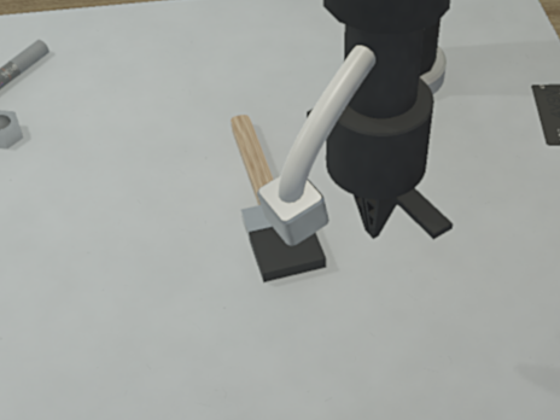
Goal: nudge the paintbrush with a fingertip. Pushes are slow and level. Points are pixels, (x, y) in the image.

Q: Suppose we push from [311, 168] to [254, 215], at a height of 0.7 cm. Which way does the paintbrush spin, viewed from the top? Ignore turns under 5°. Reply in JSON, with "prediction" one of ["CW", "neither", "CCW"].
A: {"prediction": "CCW"}
